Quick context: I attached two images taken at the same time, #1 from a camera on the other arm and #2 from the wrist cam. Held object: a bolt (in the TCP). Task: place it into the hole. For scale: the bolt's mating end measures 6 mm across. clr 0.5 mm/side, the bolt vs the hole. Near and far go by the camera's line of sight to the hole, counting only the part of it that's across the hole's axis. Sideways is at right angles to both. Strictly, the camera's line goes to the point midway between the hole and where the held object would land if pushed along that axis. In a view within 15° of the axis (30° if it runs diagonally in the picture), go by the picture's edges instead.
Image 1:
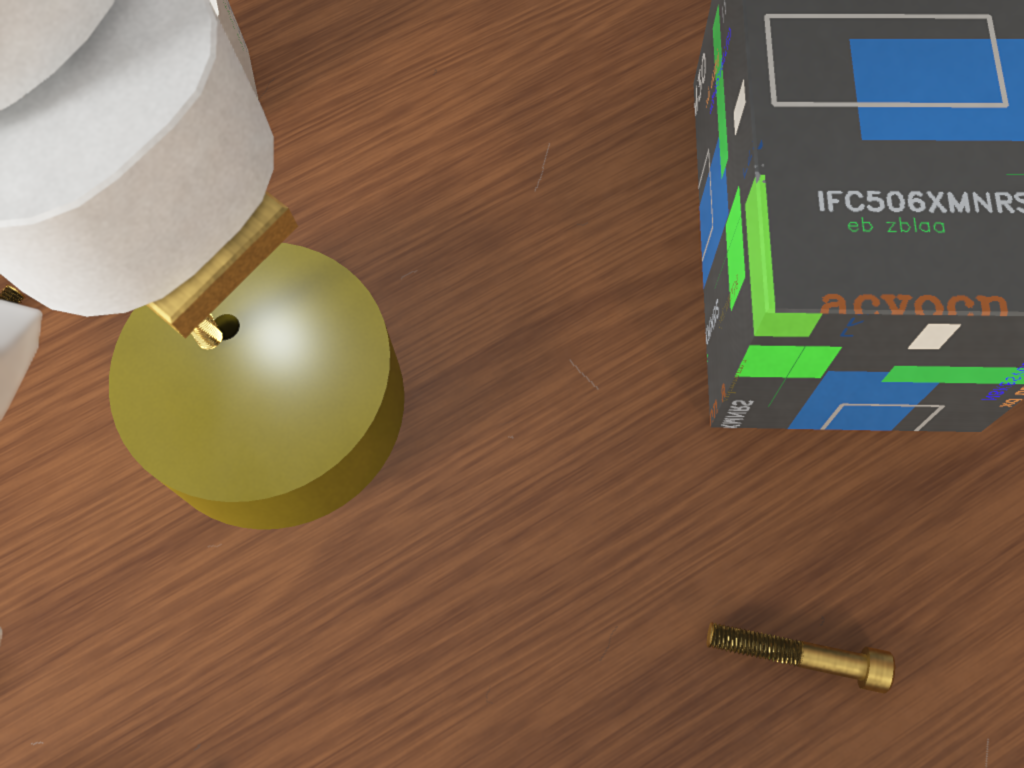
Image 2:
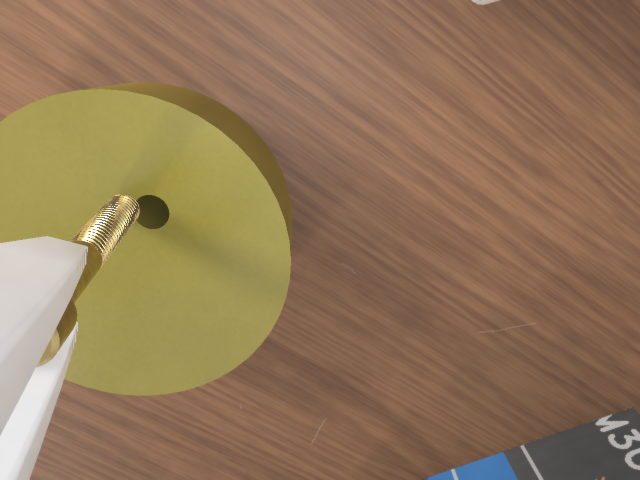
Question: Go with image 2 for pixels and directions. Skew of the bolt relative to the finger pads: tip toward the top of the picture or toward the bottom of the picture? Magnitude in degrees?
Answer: 4 degrees up

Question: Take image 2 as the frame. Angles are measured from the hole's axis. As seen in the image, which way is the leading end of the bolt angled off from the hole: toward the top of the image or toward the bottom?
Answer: top

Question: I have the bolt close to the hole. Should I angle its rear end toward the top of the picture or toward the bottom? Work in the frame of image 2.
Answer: Top

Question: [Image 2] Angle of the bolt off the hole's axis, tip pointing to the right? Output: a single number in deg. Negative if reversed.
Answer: -1

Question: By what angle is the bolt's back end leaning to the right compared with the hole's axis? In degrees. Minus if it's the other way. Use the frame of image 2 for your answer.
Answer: 1

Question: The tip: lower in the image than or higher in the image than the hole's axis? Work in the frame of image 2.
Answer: higher

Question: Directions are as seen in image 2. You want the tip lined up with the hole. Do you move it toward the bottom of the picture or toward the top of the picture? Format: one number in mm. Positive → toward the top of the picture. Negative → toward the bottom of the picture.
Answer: -1
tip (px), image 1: (209, 338)
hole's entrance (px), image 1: (225, 327)
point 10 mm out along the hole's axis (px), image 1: (212, 308)
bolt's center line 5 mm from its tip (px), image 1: (204, 329)
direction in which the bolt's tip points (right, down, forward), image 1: [-0.05, 0.36, 0.93]
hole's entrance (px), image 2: (151, 212)
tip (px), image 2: (124, 208)
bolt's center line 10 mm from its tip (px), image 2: (106, 229)
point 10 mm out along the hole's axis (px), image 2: (134, 229)
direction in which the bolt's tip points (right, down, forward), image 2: [-0.07, -0.42, 0.90]
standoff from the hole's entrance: 1 mm
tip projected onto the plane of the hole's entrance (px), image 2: (127, 206)
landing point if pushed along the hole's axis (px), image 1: (211, 340)

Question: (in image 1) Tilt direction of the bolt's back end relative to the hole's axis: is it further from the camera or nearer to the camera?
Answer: nearer

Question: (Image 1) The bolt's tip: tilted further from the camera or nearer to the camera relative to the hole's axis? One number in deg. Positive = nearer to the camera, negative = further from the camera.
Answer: -3
